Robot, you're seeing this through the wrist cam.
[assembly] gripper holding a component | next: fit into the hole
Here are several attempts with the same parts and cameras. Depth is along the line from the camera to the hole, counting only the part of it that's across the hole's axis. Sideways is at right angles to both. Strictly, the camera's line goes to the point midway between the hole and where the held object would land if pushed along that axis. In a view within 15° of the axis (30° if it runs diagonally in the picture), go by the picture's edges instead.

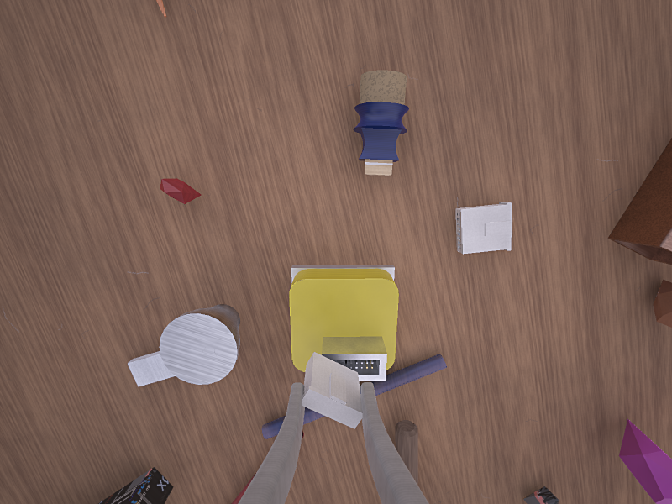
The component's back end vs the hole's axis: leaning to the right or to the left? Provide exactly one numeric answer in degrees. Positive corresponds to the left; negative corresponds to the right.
0

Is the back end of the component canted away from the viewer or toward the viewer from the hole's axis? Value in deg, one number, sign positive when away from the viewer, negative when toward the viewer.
0

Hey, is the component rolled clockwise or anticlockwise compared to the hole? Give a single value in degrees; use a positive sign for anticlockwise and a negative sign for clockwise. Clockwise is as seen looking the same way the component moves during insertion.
-29
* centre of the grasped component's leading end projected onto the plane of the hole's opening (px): [332, 364]

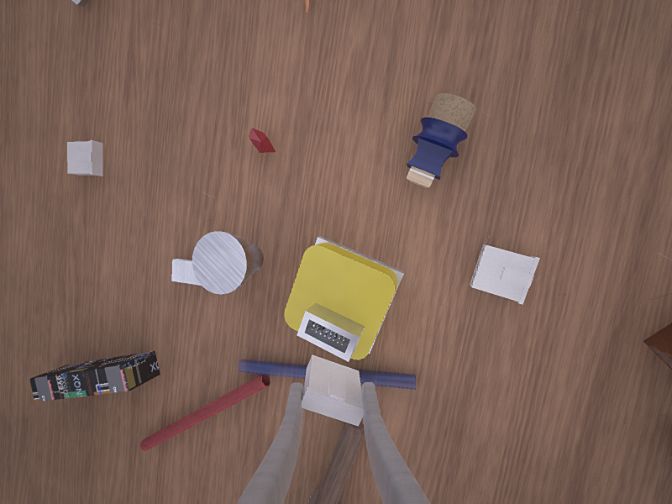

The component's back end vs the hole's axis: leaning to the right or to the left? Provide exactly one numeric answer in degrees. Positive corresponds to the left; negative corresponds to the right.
-18

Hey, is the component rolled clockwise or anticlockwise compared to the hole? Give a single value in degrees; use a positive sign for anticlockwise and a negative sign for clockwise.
-2
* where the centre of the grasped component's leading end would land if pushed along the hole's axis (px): [342, 353]

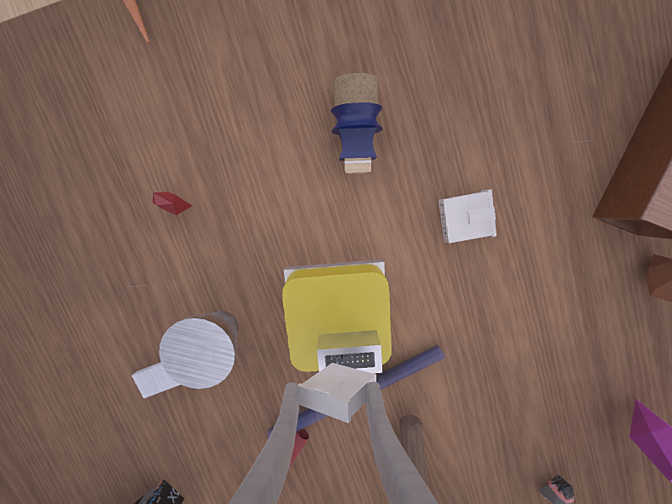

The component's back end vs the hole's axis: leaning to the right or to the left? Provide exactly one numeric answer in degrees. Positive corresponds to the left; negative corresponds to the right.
+33

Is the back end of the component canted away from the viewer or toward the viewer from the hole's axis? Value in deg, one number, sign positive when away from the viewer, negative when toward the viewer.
-11

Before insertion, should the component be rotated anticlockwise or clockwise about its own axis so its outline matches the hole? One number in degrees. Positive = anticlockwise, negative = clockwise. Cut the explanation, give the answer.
0
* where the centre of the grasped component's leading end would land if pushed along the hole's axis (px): [352, 365]

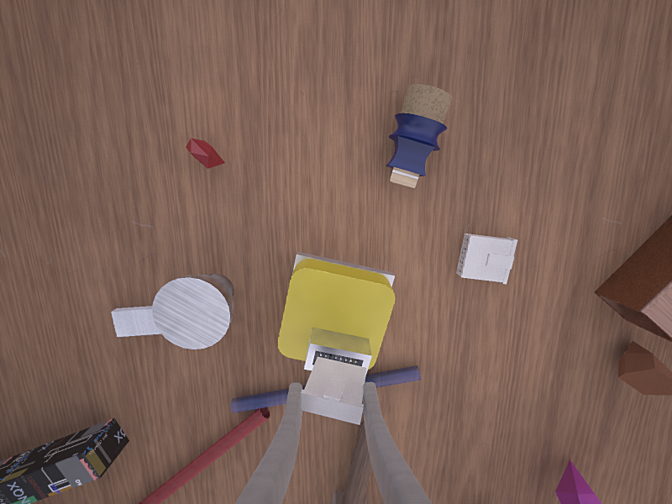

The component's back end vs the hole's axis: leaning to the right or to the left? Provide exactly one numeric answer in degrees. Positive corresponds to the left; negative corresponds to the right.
+10

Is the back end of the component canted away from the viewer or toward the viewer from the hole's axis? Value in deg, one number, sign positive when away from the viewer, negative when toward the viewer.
-2

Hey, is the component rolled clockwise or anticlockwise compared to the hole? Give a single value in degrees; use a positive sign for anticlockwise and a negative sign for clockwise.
+6
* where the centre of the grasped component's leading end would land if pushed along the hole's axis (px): [340, 358]

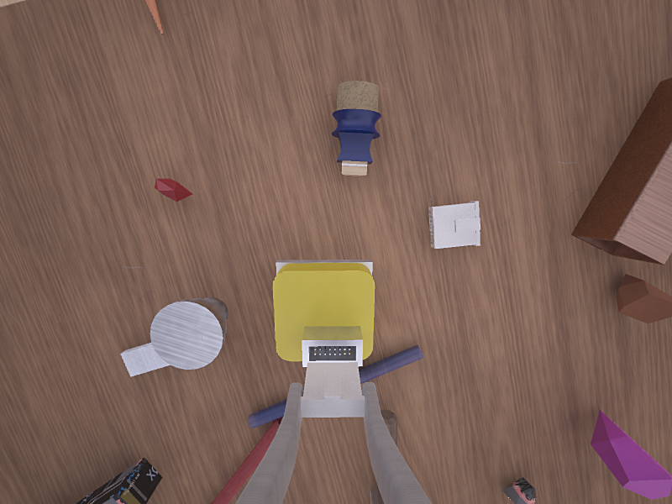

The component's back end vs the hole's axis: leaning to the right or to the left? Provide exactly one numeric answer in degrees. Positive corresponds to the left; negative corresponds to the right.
0

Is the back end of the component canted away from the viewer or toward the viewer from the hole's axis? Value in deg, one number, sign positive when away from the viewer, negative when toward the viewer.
0

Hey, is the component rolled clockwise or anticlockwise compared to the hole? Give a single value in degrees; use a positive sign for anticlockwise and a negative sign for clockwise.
0
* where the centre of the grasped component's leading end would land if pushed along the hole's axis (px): [332, 353]

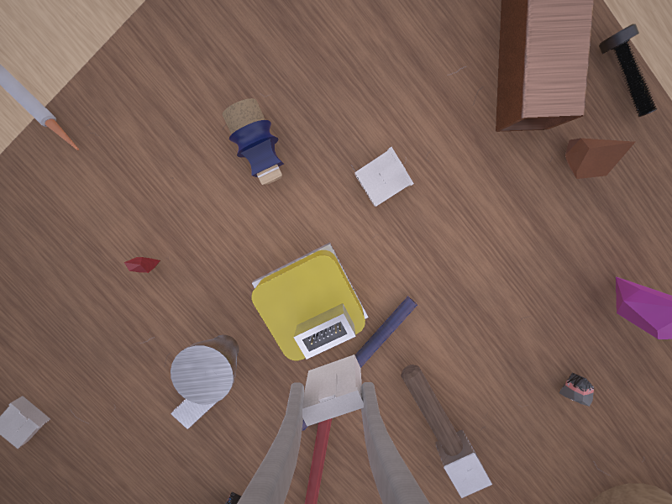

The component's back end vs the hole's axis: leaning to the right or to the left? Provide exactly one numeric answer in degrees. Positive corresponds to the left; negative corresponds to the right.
+2

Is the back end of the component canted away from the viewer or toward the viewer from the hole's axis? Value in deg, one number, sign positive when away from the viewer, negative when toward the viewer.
+1

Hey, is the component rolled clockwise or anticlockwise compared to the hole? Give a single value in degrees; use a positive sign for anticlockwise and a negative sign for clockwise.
-4
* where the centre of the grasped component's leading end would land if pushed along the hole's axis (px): [334, 340]

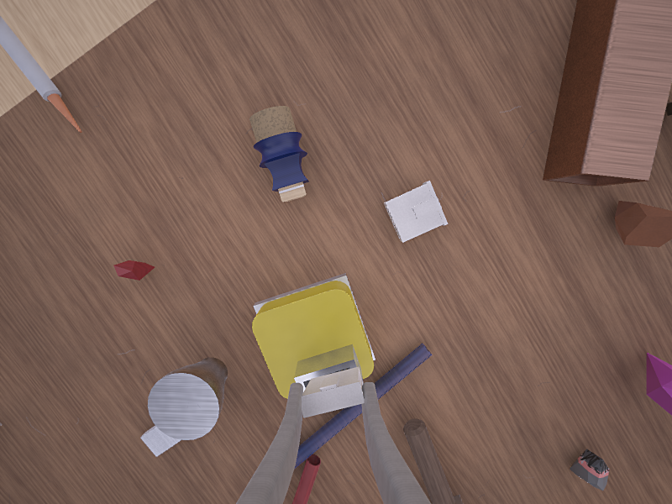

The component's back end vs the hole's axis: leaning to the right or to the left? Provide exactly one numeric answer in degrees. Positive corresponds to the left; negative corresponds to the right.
+5

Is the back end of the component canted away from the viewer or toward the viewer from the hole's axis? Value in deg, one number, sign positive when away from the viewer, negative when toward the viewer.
-18

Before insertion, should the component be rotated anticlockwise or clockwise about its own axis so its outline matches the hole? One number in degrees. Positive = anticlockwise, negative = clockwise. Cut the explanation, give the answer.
+3
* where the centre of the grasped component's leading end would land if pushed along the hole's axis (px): [336, 374]

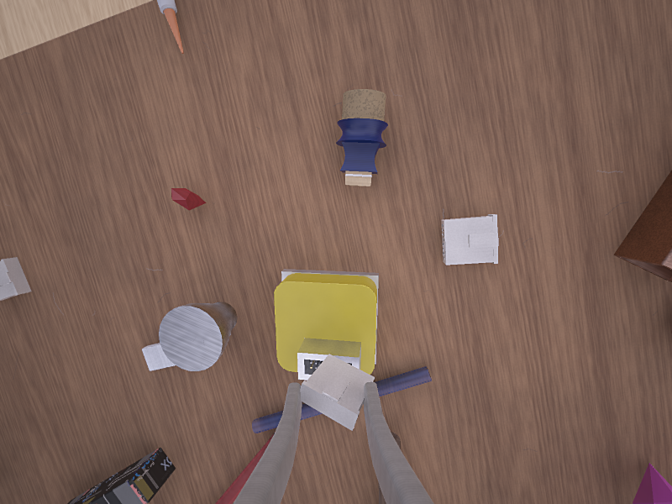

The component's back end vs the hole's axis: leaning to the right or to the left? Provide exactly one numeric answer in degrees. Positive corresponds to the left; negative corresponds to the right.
+14

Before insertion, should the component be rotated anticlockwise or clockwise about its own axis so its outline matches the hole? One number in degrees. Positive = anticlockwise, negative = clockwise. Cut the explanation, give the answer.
+16
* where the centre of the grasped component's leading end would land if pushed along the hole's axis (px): [351, 362]
